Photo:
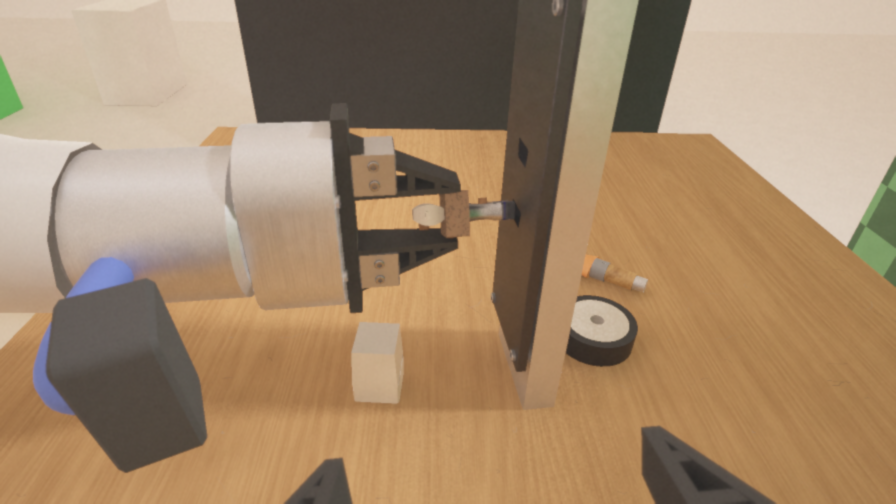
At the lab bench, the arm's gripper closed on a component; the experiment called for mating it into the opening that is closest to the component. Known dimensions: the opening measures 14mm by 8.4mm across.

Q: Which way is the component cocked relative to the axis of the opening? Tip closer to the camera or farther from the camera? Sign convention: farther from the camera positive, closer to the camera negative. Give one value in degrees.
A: 0
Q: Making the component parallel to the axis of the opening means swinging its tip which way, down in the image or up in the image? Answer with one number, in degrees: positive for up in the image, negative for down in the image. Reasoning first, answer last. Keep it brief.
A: Tip at [511, 209]
30 mm back along its center line: [442, 213]
If it were straight, that would be at [442, 213]
The difference has a component of 0.0 px up in the image
At about 2.36 px/mm, that's 0.0 / 2.36 = 0.0 mm
Its tail end leans asin(0.0 / 30) = 0° that way
So: 0
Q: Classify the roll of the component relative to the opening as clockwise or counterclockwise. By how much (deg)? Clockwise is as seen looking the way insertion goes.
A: 27° counterclockwise
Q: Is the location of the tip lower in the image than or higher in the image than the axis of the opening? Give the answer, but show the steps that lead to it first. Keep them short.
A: Tip at [511, 209], opening at [515, 213]
Gap along the axis ≈ 2.2 mm
Pushed straight in, it lands at [516, 209]
Its miss has a component of 4.2 px up in the image
Scale that way ≈ 2.31 px/mm
Offset = 4.2 / 2.31 = 1.8 mm
So: higher
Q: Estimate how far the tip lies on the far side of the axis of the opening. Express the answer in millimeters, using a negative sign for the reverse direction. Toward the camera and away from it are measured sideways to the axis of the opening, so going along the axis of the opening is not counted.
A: -0.7
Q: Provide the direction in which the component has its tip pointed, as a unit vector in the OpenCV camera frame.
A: [0.99, -0.06, 0.13]
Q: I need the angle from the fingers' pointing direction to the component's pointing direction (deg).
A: 0
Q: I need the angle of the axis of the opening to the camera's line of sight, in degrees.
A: 75
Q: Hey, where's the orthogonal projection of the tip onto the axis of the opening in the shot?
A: [510, 214]
